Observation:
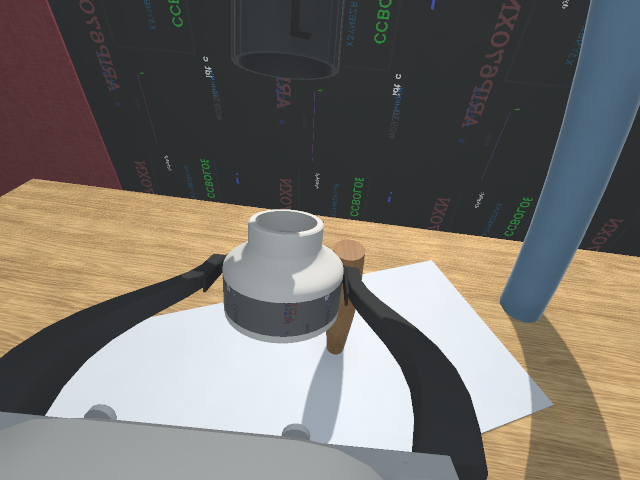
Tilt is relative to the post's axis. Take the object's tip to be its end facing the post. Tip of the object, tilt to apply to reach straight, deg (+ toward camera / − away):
-8°
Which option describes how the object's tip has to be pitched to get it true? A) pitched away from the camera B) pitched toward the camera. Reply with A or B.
A
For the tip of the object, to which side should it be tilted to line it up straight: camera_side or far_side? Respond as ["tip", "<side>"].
["tip", "far_side"]
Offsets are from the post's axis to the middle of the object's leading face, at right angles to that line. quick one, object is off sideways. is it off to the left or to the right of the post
to the left
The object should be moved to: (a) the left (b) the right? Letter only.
b
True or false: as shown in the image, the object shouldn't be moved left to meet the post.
True
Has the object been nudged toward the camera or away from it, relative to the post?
Toward it
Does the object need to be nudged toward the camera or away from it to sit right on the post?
Away from it
